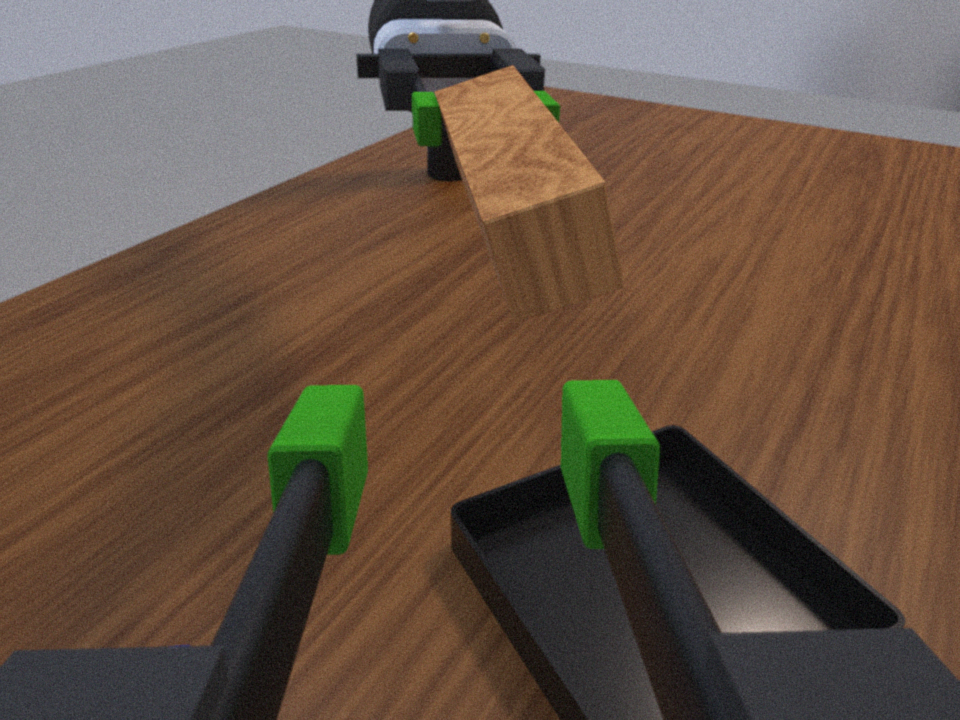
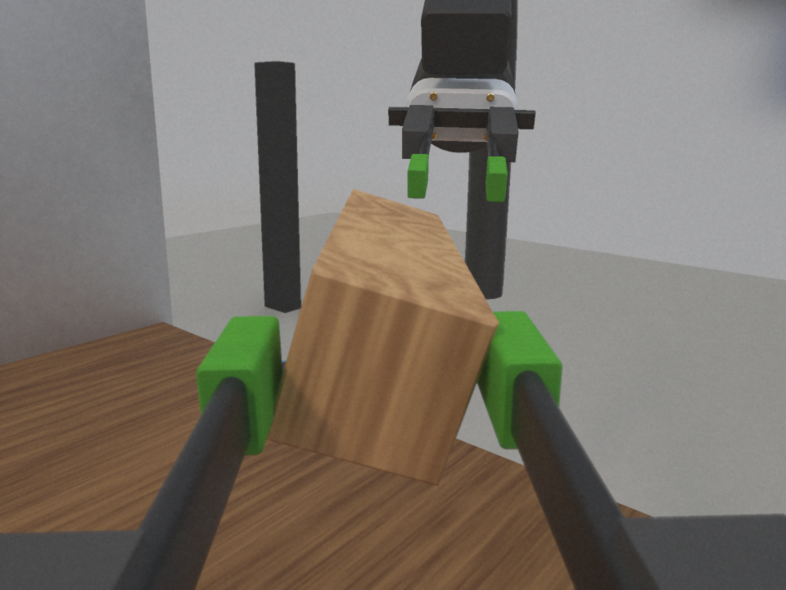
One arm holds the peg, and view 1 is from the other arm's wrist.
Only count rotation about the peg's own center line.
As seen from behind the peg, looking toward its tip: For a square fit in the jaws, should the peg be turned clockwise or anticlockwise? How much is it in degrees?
18° anticlockwise

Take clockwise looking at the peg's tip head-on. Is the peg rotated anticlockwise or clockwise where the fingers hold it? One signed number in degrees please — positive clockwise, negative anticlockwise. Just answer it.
-18

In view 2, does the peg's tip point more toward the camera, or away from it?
away

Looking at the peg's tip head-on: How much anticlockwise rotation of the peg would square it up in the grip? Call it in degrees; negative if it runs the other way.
-18
